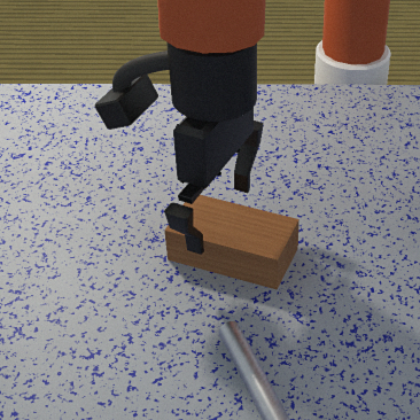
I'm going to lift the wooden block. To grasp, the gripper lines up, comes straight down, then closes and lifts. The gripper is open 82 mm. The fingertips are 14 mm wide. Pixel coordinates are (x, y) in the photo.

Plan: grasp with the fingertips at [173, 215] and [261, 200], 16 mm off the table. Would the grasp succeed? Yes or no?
No
